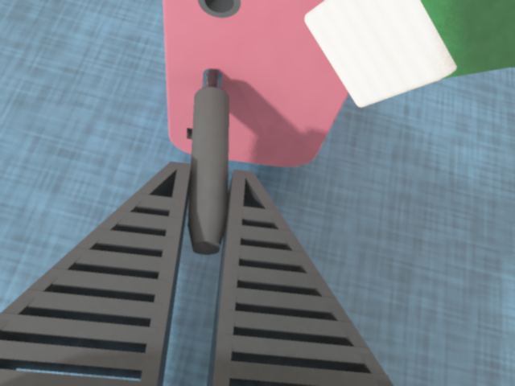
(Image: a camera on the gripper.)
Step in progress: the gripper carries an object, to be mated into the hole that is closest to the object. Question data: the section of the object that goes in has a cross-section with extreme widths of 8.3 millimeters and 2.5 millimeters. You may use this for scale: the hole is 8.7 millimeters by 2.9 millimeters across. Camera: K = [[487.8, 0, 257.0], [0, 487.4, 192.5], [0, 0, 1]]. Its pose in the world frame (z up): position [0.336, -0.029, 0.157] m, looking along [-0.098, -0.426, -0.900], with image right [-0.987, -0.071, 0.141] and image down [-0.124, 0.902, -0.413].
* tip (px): [212, 79]
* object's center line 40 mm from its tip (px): [207, 228]
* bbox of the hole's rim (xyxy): [205, 70, 218, 91]
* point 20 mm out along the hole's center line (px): [202, 148]
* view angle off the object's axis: 52.6 deg
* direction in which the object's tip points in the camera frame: [-0.01, -0.91, 0.41]
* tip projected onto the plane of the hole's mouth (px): [212, 75]
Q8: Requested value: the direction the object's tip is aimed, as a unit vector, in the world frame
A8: [0.08, -1.00, 0.00]
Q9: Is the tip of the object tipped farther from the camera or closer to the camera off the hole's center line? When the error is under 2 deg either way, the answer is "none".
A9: none
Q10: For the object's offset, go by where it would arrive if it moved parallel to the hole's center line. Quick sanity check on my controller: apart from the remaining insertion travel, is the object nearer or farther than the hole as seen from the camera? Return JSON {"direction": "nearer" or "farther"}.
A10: {"direction": "nearer"}
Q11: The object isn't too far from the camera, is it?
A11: No, it isn't.
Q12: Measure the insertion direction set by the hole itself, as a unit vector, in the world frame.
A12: [0.00, -1.00, 0.00]
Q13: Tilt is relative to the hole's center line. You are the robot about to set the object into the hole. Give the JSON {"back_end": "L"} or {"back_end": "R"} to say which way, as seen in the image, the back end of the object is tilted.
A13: {"back_end": "R"}
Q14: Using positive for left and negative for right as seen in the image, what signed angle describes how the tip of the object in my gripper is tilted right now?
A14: 4.7°
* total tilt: 4.7 deg
